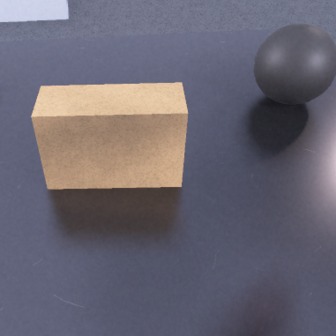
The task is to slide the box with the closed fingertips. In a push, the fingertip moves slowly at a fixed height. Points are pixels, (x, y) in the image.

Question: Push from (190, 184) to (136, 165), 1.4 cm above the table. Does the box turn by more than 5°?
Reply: Yes.
